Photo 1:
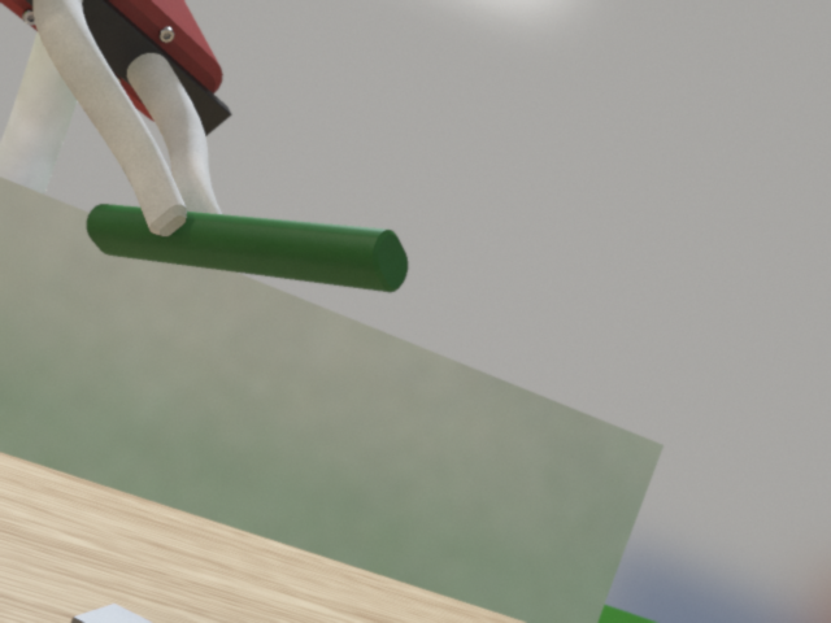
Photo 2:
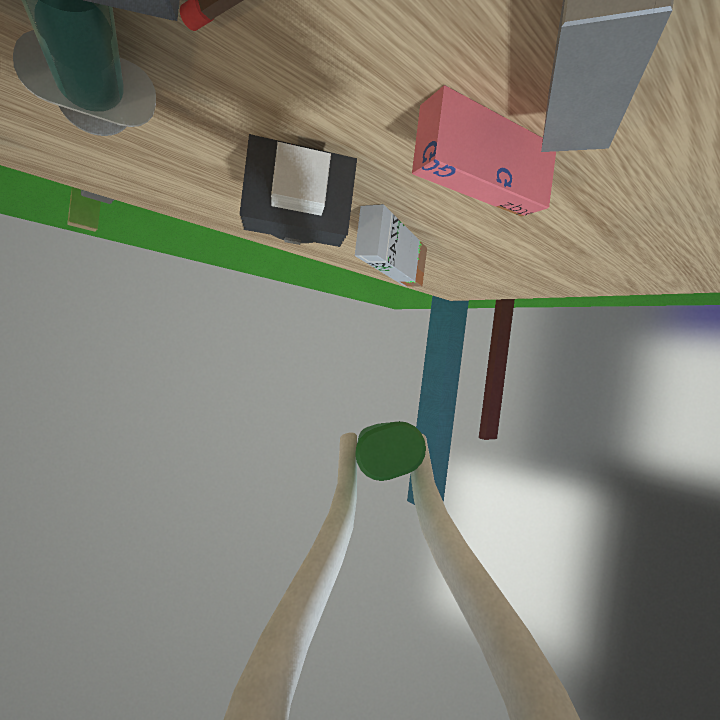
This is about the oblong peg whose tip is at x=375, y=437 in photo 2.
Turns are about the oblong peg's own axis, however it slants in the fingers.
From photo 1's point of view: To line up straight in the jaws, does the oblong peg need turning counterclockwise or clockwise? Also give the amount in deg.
Counterclockwise, 18°
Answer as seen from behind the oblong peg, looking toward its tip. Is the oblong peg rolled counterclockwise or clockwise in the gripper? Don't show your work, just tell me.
Counterclockwise
